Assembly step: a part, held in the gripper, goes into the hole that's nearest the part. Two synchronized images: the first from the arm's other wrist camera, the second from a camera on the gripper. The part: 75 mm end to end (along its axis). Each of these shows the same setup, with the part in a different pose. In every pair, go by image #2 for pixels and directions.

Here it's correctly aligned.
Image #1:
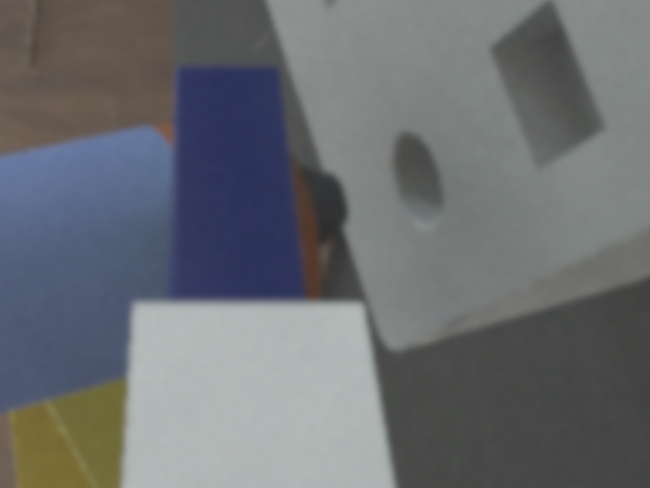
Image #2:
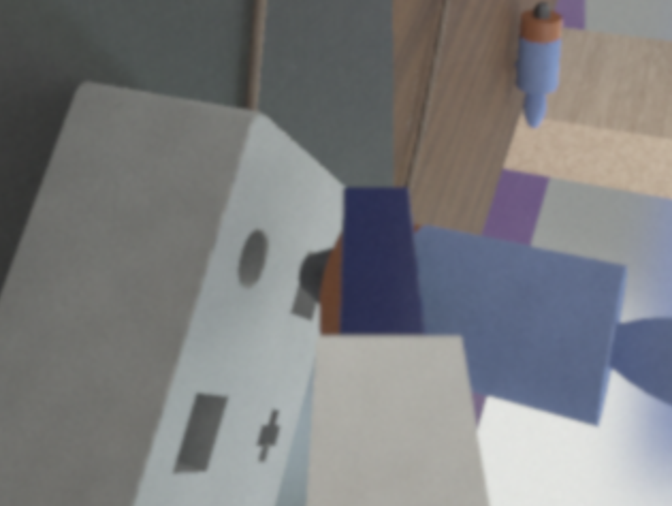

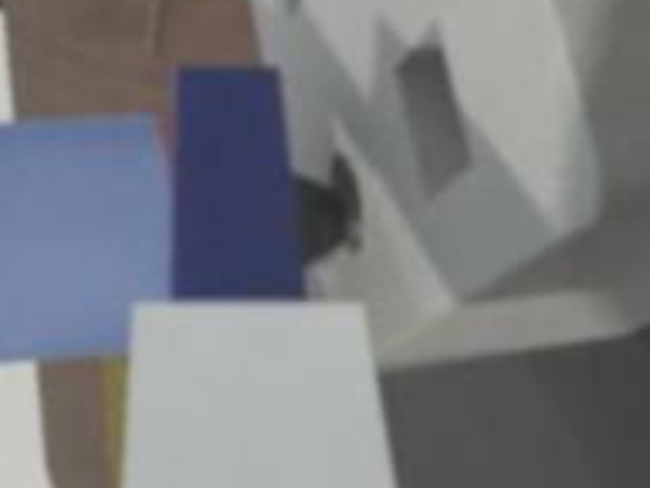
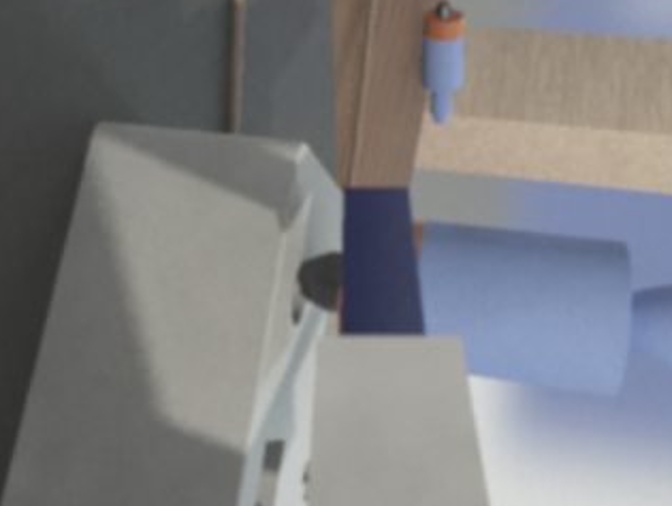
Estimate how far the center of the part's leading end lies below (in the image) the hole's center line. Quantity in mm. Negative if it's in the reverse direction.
-2.4
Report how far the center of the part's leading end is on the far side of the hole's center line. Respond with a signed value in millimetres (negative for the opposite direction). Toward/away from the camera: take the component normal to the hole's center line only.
-0.7
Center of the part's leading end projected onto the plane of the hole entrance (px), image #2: [301, 277]
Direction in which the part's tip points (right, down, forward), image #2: [-0.99, -0.10, 0.14]
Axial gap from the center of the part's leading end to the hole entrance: 0.3 mm
